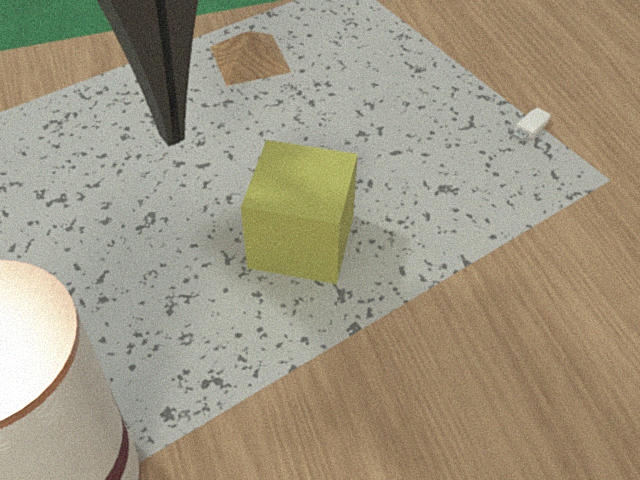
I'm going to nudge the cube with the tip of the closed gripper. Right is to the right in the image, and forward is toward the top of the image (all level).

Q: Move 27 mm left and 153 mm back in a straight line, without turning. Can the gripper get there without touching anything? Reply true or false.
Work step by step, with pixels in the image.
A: Path of the gripper's tip: [172, 139] to [42, 431]
Height above the table: 82 mm to 82 mm
After 103 mm, a finger hits the can at [58, 281].
Answer: false
